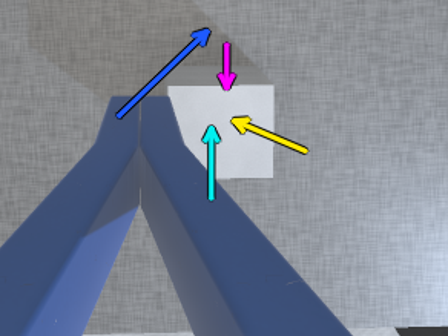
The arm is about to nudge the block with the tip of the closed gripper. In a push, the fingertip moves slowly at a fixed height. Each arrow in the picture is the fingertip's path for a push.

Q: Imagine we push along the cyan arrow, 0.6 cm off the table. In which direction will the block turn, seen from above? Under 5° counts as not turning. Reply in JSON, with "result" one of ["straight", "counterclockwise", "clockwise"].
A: {"result": "straight"}
